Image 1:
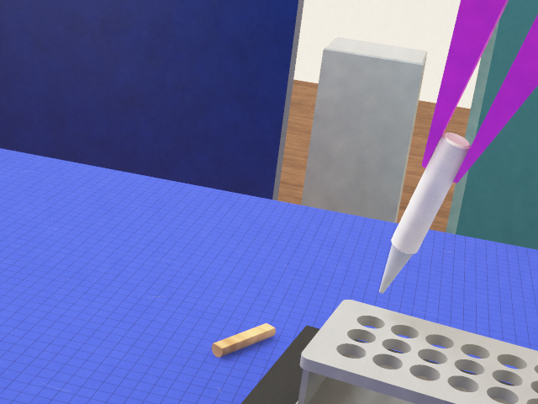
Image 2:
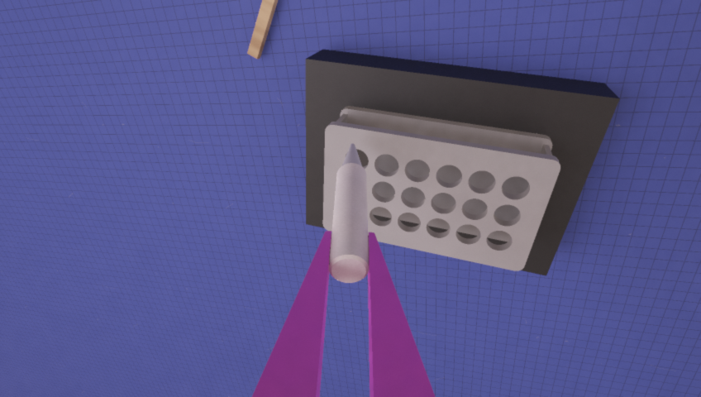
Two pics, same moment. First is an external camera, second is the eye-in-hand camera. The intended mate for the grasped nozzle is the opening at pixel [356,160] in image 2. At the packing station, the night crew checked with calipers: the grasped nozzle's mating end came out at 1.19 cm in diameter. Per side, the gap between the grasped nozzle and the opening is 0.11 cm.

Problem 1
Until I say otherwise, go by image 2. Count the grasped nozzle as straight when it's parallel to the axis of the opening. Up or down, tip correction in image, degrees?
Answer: Down 5°
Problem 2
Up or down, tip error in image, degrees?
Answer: Up 5°
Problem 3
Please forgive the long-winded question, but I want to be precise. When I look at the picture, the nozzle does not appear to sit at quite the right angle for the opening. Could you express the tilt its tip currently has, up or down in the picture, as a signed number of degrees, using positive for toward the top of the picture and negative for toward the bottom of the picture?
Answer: +5°
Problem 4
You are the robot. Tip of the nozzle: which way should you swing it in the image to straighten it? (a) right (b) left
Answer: a
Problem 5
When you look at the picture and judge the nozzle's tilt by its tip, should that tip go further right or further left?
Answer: The tip should go further right.
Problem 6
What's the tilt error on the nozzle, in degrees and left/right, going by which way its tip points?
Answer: 15° left
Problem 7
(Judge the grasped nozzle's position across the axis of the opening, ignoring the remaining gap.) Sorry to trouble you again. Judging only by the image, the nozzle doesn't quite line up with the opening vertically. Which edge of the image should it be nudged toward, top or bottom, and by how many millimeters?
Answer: Bottom, 13.9 mm
